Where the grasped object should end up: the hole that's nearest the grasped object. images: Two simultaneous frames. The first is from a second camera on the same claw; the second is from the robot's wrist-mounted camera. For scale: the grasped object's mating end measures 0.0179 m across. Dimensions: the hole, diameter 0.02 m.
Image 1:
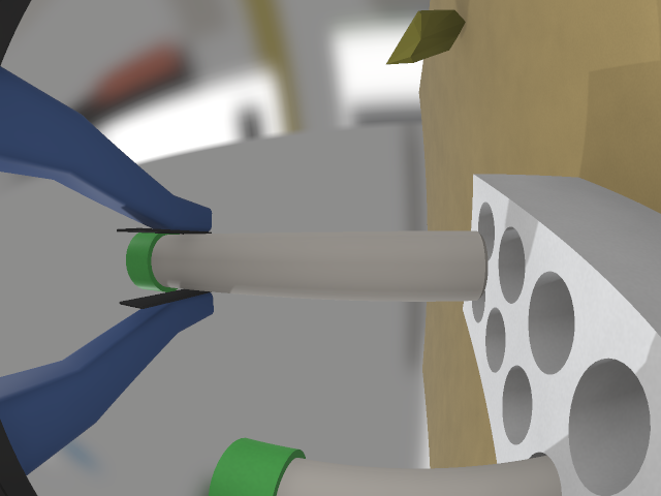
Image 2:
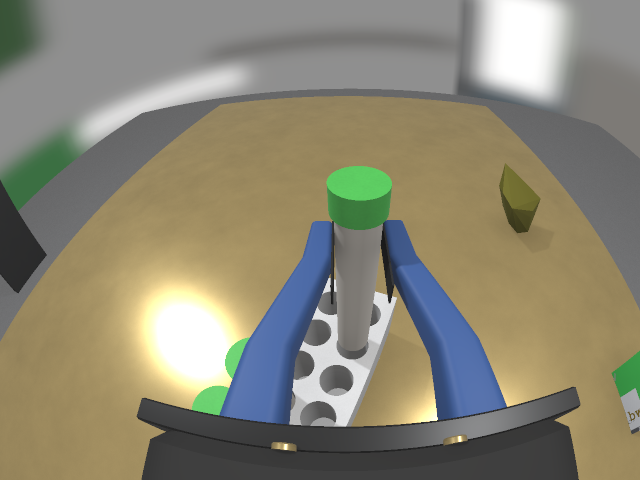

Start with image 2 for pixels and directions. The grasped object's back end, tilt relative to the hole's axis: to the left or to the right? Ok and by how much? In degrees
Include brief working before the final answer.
Leading end at (352, 338)
50 mm back along its center line: (355, 288)
If it were straight, that would be at (354, 288)
The difference has a component of 1.1 px to the right
At about 2.17 px/mm, that's 1.1 / 2.17 = 0.5 mm
Its back end leans asin(0.5 / 50) = 1° that way, so its leading end points to the left
Answer: right, 1°
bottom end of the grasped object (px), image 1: (479, 265)
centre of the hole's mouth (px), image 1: (510, 265)
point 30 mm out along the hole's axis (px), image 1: (399, 267)
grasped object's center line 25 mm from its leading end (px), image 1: (384, 266)
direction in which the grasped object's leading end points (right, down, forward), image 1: [0.98, -0.01, -0.22]
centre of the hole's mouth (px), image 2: (352, 345)
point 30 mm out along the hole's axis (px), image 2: (353, 321)
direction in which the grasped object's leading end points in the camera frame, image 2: [0.06, 0.75, 0.66]
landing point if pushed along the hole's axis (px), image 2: (352, 344)
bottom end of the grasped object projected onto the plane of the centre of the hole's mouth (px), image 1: (509, 264)
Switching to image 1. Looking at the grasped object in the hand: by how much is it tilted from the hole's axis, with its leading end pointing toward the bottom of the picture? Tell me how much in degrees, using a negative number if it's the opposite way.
1
